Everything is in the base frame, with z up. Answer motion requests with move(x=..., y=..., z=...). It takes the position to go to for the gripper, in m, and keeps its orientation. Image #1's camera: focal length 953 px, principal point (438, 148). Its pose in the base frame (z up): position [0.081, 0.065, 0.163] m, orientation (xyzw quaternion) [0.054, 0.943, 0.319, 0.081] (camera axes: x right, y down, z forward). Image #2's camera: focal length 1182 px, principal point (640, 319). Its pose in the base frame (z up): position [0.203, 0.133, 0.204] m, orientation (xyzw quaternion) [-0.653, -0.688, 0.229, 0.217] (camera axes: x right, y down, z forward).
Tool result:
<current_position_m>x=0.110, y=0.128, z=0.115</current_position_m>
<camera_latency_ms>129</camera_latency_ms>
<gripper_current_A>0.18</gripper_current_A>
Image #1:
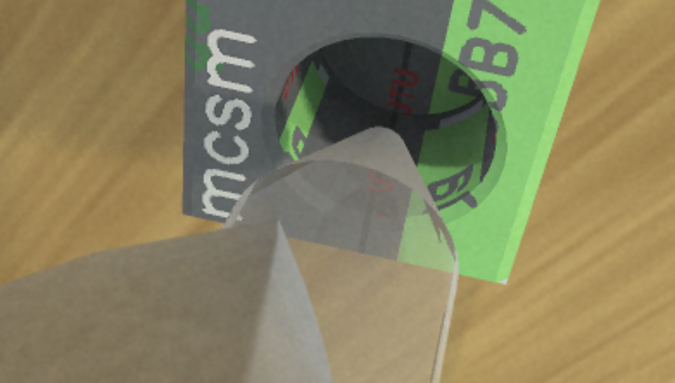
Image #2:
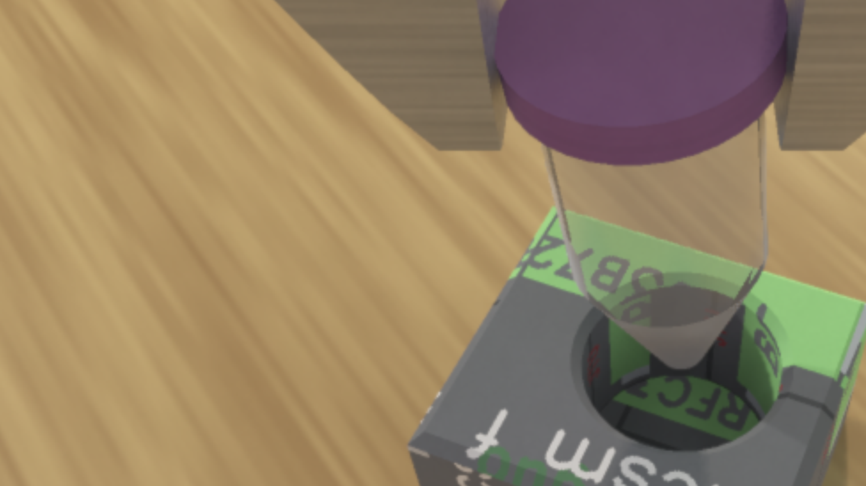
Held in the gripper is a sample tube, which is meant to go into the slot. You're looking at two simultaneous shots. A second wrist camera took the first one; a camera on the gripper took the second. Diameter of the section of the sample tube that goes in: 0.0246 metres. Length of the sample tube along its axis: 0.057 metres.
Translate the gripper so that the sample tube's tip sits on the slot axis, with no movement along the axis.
move(x=0.110, y=0.128, z=0.115)
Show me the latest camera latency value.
129 ms
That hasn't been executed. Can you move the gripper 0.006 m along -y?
move(x=0.110, y=0.122, z=0.115)
